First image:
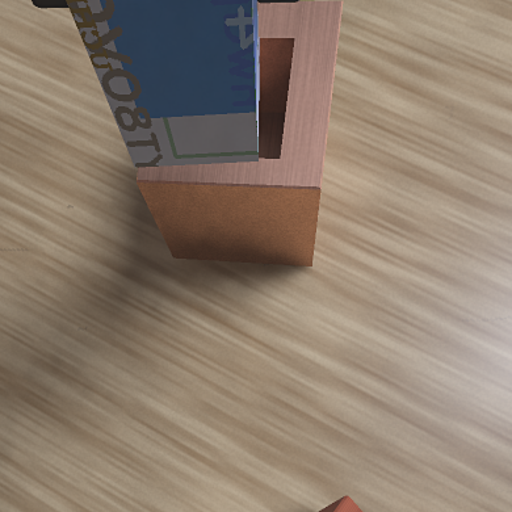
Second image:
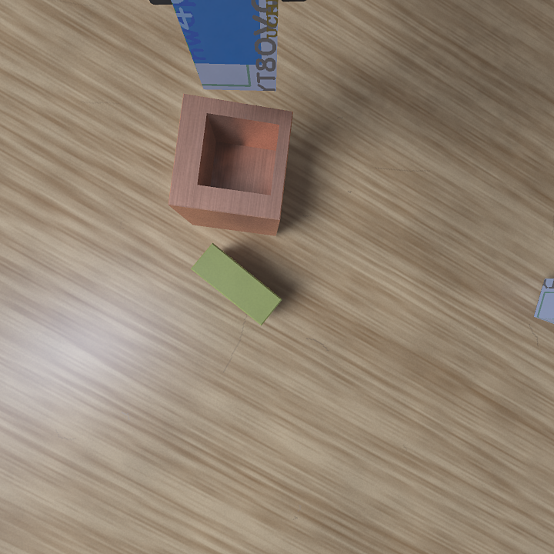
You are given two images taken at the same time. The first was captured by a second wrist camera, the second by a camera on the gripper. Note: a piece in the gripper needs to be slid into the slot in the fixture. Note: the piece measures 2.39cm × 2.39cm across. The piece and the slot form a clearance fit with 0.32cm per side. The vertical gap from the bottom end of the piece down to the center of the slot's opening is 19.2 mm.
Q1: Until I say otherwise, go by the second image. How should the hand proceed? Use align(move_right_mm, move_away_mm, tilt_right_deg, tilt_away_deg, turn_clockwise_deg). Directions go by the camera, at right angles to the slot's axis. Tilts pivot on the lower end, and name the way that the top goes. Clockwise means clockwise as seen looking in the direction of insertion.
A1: align(-5.6, -21.8, 2, 2, 7)
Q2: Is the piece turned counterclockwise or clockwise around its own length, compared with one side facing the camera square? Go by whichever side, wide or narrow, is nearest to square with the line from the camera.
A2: clockwise
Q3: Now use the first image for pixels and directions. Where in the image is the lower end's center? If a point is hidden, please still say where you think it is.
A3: (197, 109)
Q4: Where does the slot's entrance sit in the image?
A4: (226, 97)
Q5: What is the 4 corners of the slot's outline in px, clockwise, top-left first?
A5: (174, 37), (294, 37), (280, 159), (158, 155)
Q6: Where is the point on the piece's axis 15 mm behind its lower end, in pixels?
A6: (178, 10)
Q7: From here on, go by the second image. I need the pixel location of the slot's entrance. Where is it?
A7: (238, 154)
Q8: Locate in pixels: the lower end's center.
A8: (240, 55)
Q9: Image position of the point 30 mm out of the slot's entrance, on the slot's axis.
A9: (227, 93)
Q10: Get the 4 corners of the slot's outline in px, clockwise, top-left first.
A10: (206, 113), (279, 124), (270, 195), (197, 184)
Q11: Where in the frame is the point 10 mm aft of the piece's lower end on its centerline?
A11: (235, 21)
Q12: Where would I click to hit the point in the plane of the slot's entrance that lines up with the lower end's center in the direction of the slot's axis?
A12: (245, 101)
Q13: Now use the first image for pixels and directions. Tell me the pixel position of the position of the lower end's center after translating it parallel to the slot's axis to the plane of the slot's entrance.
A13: (215, 186)
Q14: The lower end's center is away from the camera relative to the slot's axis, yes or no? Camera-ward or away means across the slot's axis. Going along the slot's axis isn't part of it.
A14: no
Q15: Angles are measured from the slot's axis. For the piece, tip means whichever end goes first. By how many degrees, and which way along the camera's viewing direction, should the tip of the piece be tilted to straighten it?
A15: 1.8° away from the camera
